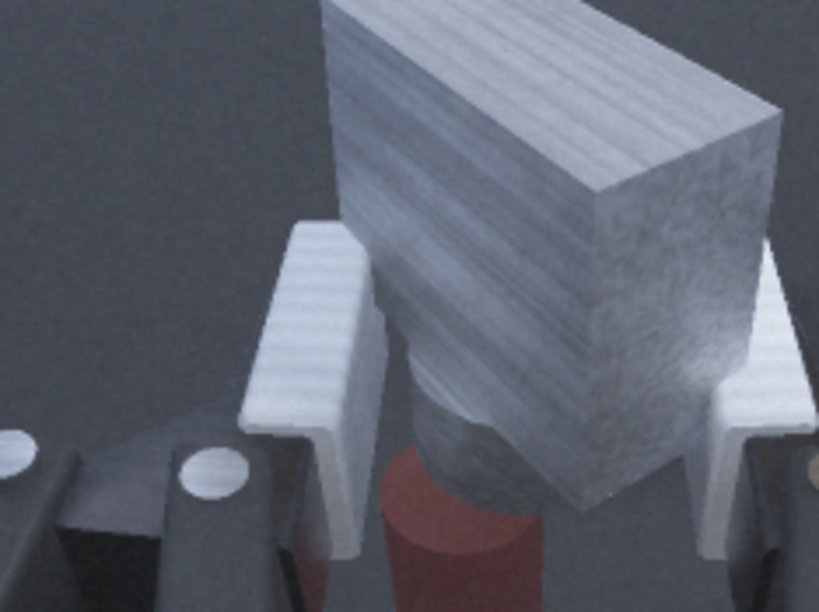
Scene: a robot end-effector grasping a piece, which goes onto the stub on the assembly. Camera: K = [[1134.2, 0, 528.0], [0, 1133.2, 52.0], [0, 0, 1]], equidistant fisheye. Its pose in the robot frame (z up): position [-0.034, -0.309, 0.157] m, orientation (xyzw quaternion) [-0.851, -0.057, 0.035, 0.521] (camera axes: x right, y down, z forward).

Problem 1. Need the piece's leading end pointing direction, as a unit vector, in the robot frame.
[0.00, -0.01, -1.00]
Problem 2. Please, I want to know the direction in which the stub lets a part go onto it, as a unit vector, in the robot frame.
[0.00, 0.00, -1.00]
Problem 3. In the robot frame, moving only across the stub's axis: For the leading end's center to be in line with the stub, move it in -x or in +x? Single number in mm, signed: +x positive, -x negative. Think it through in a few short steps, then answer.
Move right ≈ -5.9 mm, along [0.98, 0.18, 0.00]
Move away from the camera ≈ 0.4 mm, along [-0.18, 0.98, 0.00]
x: -5.9 × 0.98 + 0.4 × -0.18 = -5.9 mm
Answer: -5.9
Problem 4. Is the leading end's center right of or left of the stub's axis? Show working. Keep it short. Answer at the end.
Leading end at (527, 434), stub at (461, 489)
Gap along the axis ≈ 7.7 mm
Pushed straight on, it lands at (527, 491)
Its miss has a component of 65.2 px right
Scale that way ≈ 10.97 px/mm
Offset = 65.2 / 10.97 = 5.9 mm
Answer: Right
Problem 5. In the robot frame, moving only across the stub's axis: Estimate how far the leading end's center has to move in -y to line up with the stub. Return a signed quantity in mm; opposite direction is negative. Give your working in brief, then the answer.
Move right ≈ -5.9 mm, along [0.98, 0.18, 0.00]
Move away from the camera ≈ 0.4 mm, along [-0.18, 0.98, 0.00]
y: -5.9 × 0.18 + 0.4 × 0.98 = -0.7 mm
Answer: 0.7
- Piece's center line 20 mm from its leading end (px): (527, 252)
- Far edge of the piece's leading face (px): (522, 360)
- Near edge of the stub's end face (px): (462, 553)
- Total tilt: 0°
